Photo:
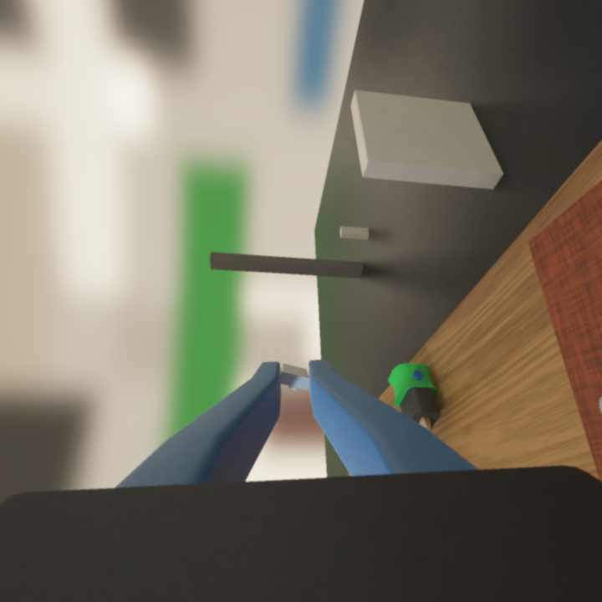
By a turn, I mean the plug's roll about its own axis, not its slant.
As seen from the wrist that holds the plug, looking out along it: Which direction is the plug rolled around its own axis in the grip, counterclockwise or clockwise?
clockwise
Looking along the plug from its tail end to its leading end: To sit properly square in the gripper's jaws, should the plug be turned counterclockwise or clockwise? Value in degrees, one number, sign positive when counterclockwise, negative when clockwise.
17
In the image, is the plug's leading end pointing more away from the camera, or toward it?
away
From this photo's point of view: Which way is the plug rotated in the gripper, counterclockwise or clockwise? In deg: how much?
17° clockwise
